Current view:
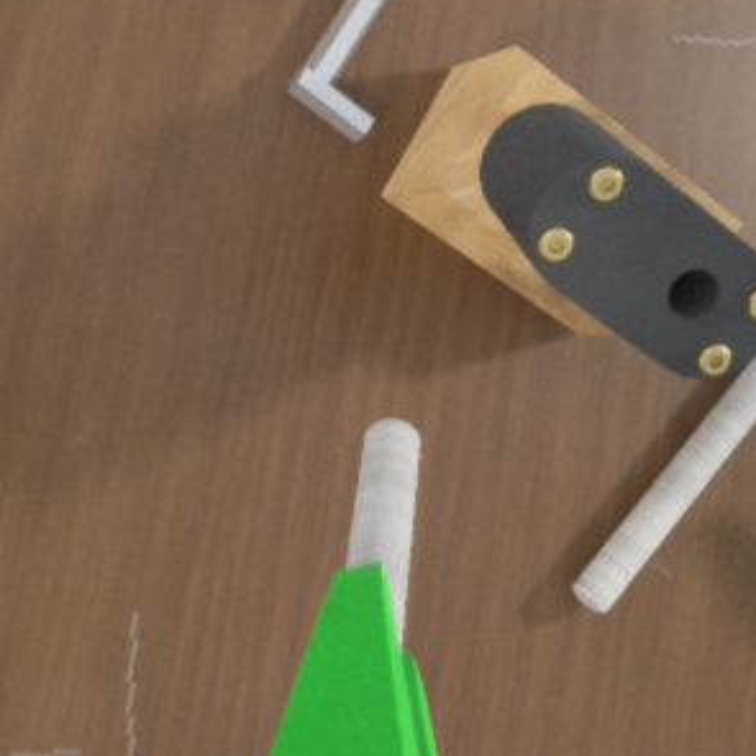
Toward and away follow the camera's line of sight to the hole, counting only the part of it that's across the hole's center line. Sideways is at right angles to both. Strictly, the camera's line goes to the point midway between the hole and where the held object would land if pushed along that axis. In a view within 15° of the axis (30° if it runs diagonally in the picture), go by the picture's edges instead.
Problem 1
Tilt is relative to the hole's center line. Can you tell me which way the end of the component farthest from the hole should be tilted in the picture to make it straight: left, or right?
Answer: Right
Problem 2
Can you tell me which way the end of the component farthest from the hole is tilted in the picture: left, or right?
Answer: Left
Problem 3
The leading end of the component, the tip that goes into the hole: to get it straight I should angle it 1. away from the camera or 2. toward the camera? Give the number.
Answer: 1
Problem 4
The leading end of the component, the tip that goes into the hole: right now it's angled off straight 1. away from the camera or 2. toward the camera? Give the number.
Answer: 2
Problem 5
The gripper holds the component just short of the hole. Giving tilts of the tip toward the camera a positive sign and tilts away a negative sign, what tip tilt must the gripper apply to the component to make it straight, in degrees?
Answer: -2°
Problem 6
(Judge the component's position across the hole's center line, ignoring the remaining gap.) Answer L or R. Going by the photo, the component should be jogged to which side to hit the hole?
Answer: R
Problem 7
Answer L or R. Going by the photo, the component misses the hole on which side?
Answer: L
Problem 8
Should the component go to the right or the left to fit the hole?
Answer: It should go to the right.
